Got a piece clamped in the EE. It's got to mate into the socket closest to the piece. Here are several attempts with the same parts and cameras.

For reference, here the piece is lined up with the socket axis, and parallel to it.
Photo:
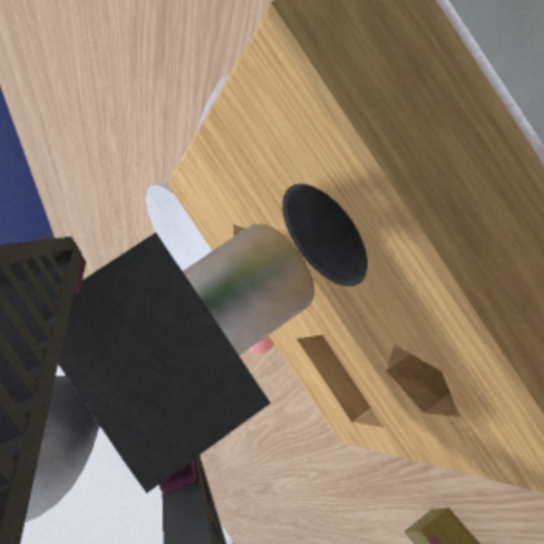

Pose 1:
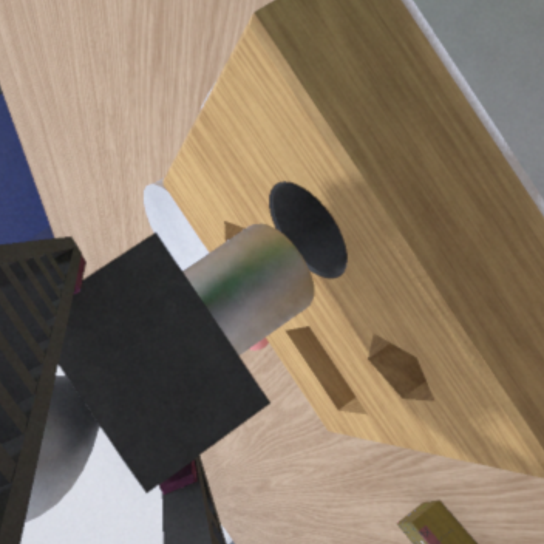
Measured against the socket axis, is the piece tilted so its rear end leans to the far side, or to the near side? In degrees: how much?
0°
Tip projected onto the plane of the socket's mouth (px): (327, 233)

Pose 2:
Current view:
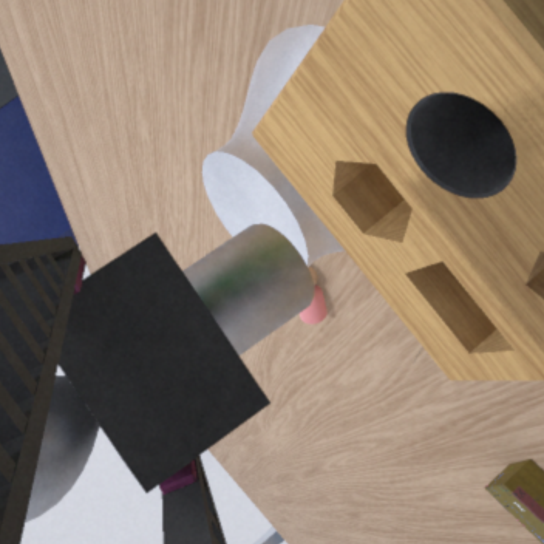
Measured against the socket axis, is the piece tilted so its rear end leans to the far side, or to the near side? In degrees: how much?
Near side, 2°
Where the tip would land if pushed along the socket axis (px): (427, 145)

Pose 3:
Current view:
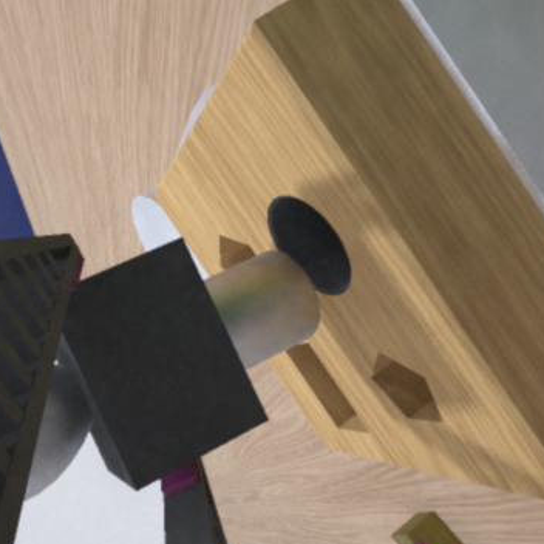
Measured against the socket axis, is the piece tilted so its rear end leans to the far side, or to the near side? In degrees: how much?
Near side, 5°
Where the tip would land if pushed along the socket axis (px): (320, 271)

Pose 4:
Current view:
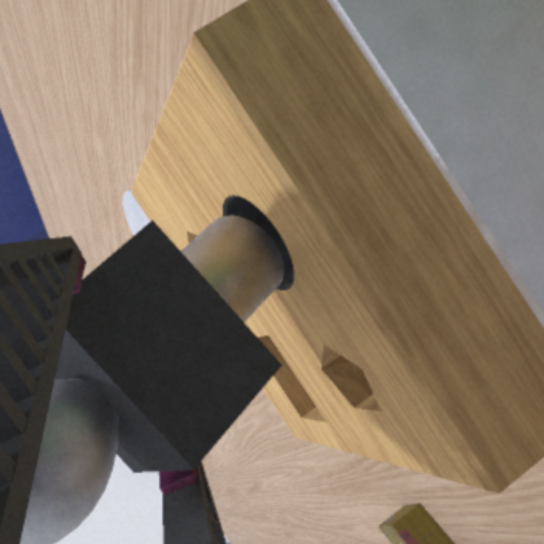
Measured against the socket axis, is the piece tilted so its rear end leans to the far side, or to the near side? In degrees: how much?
Near side, 17°
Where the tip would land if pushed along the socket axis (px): (257, 245)

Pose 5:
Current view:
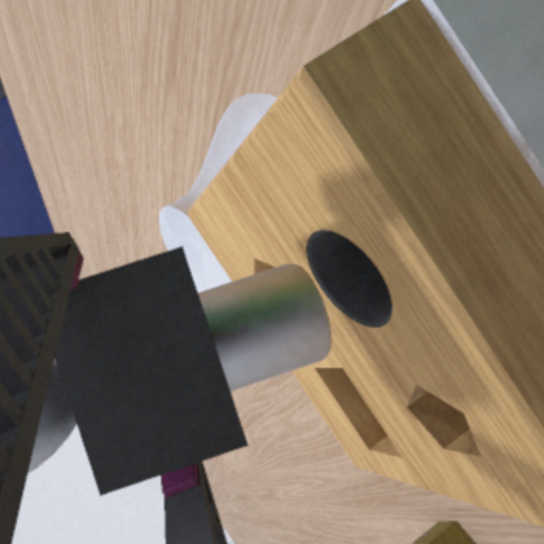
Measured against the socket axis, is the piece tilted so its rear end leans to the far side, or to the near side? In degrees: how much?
Far side, 3°
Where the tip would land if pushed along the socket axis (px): (362, 272)

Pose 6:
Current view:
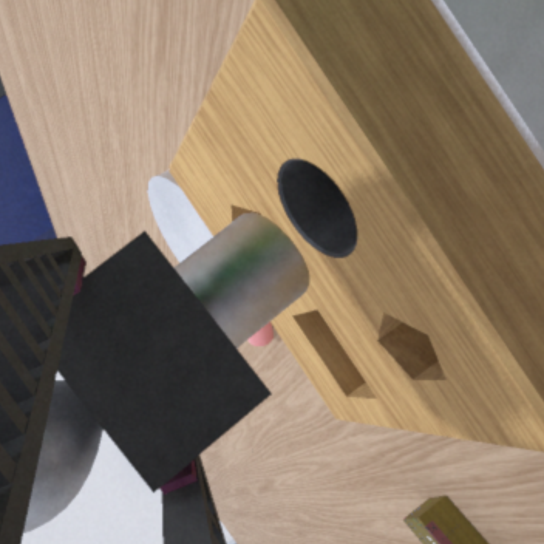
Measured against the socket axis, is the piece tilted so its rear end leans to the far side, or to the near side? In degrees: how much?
Far side, 1°
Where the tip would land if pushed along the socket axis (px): (335, 211)

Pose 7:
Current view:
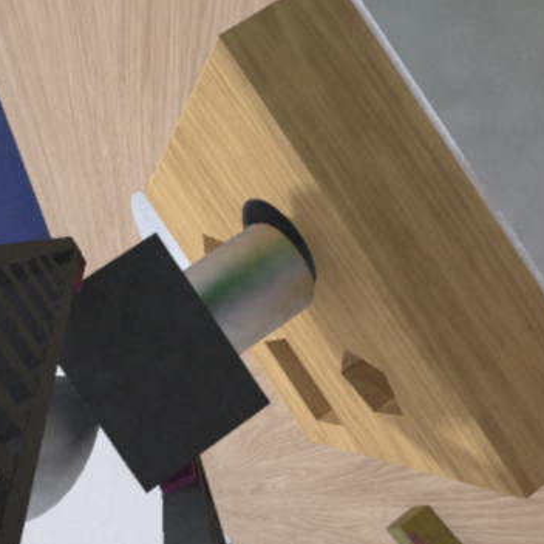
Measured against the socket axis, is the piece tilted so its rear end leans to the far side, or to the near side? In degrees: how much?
0°
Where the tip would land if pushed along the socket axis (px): (302, 250)
